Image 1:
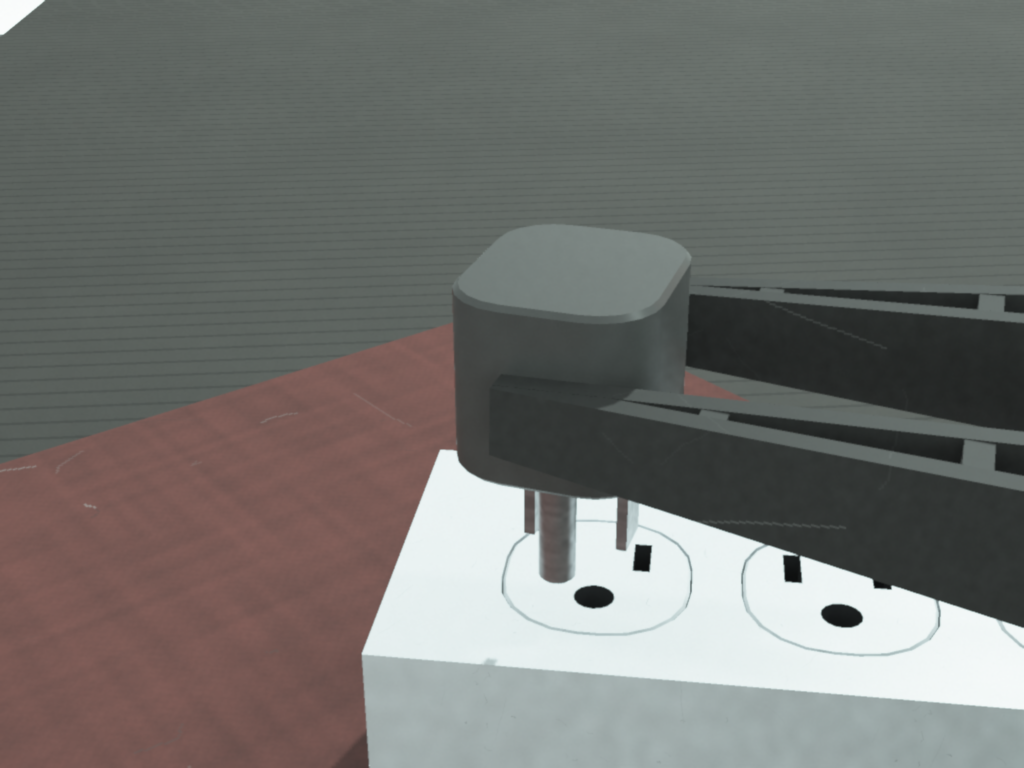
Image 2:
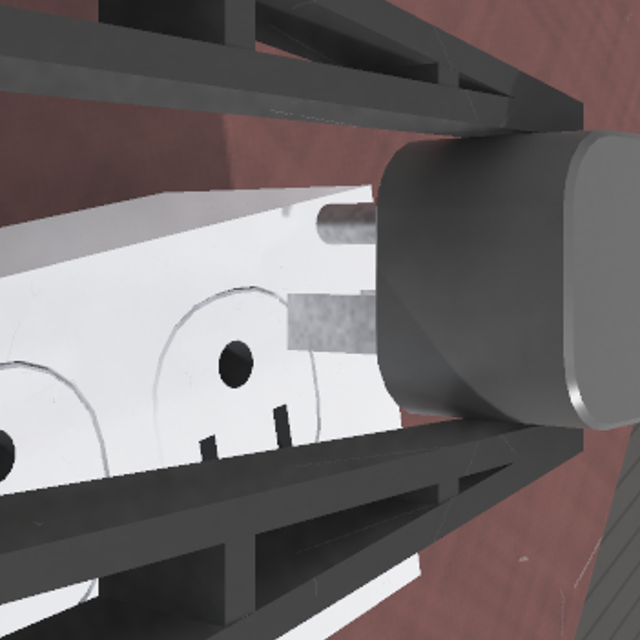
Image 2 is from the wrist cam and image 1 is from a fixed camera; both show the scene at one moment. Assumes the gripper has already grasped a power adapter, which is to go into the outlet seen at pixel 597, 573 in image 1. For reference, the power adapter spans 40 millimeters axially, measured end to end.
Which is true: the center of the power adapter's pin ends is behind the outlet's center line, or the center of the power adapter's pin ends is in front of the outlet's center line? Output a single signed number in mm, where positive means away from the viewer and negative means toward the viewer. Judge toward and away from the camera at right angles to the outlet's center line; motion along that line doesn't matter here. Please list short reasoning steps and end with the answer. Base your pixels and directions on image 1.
Image 1: tip at [570, 552], outlet at [597, 573]
Image 2: tip at [326, 274], outlet at [242, 410]
Let g be the gap along the axis, d the offset away from image 1's camera, and s the offset to the right in image 1
s ≈ -3.8 mm
In image 1 it looks 2.7 mm out along the axis: 0.83 g + 0.56 d + 0.01 s = 2.7
In image 2 it looks -16.5 mm across the axis (down is positive): 0.9 d + 0.43 s = -16.5
Solving: g = 14.4 mm, d = -16.5 mm
Final answer: -16.5
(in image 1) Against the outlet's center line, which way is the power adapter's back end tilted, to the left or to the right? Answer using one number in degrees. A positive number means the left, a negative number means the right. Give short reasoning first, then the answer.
Tip at [570, 552]
30 mm back along its center line: [573, 345]
If it were straight, that would be at [573, 345]
The difference has a component of 0.0 px to the left
At about 8.18 px/mm, that's 0.0 / 8.18 = 0.0 mm
Its back end leans asin(0.0 / 30) = 0° that way
Final answer: 0
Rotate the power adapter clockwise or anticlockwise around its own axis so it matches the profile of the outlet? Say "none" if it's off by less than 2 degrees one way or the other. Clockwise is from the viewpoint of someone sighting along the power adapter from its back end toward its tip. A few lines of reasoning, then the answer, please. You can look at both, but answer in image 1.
Across its tip, its midline runs from [519, 542] to [622, 561]
Matched to the outlet, that would run from [517, 548] to [624, 555]
So it's rolled about 11° clockwise
Final answer: anticlockwise
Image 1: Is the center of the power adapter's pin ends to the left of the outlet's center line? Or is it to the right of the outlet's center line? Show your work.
Tip at [570, 552], outlet at [597, 573]
Gap along the axis ≈ 14.4 mm
Pushed straight in, it lands at [568, 640]
Its miss has a component of 26.9 px to the left
Scale that way ≈ 7.05 px/mm
Offset = 26.9 / 7.05 = 3.8 mm
Final answer: left
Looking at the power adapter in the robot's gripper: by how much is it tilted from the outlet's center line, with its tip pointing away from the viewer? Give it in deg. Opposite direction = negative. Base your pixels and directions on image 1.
0
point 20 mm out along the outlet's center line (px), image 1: [600, 455]
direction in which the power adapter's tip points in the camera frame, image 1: [0.01, 0.90, 0.44]
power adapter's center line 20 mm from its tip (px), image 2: [466, 276]
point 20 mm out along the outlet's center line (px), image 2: [368, 422]
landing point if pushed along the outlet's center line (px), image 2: [237, 273]
